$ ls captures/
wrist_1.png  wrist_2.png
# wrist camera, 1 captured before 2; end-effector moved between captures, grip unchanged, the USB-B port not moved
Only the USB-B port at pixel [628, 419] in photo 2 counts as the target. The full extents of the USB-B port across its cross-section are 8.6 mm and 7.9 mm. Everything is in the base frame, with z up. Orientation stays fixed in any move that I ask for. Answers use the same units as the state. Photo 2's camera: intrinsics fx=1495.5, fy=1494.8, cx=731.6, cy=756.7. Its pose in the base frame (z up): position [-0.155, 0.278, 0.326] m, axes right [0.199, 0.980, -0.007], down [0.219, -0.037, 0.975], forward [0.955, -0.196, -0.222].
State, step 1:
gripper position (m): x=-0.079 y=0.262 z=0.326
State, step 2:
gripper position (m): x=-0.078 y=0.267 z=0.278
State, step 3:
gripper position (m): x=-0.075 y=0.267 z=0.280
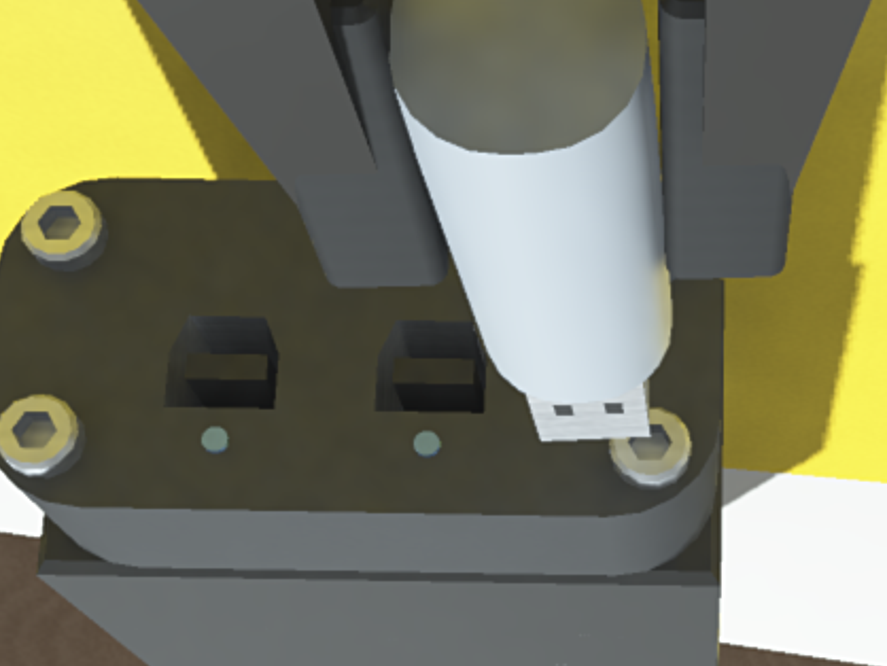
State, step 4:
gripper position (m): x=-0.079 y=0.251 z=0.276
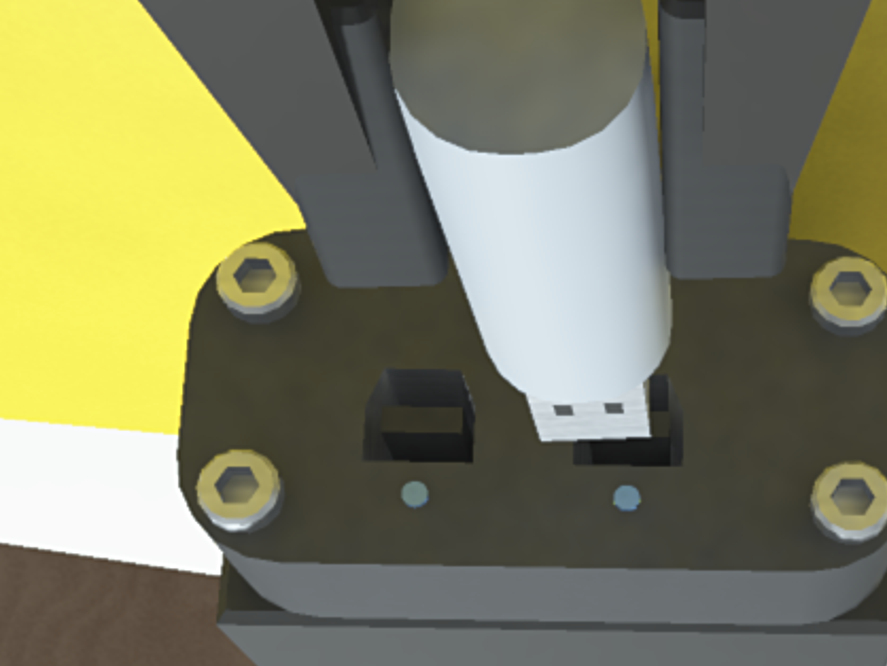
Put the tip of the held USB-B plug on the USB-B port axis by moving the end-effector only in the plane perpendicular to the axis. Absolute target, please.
x=-0.078 y=0.253 z=0.275

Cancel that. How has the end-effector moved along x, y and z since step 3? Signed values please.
x=-0.004 y=-0.016 z=-0.004
